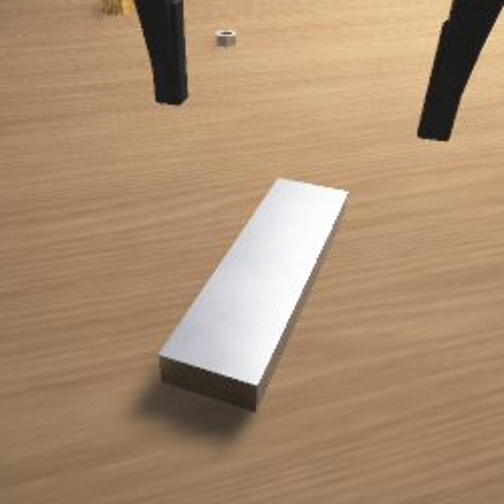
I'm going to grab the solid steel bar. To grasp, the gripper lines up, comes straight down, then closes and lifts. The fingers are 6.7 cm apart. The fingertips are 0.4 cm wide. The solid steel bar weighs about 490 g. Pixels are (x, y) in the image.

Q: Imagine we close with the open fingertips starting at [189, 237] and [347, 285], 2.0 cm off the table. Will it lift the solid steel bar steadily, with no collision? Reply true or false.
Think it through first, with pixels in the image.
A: Way in: clear.
Between the pads: nothing. They close 0.6 cm short of it.
Answer: false
